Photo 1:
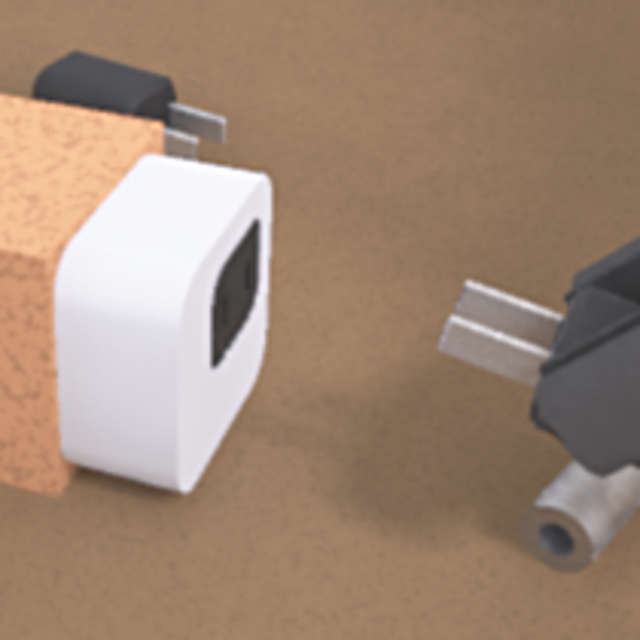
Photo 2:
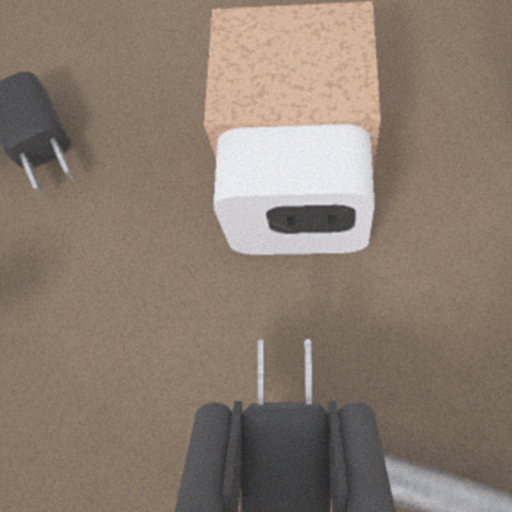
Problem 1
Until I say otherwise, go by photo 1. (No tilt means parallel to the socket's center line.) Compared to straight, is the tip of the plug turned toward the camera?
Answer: Yes
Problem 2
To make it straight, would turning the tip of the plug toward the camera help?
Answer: No
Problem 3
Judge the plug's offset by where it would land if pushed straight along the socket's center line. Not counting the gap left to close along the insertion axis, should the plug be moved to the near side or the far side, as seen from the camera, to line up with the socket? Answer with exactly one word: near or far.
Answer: far
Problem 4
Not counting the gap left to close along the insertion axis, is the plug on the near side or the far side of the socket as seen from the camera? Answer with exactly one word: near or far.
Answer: near
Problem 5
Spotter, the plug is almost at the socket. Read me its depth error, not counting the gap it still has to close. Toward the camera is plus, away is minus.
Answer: +12.1 mm
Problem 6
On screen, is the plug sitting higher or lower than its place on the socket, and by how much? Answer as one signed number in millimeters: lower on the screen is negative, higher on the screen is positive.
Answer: +4.4 mm
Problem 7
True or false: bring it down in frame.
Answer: True
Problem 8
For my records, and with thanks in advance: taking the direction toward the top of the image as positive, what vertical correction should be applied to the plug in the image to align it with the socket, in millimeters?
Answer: -4.4 mm
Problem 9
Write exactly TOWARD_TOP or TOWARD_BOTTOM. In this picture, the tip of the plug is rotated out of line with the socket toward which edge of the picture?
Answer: TOWARD_TOP
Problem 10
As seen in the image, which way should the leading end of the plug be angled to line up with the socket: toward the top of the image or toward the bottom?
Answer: bottom
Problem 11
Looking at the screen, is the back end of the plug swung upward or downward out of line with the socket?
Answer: downward
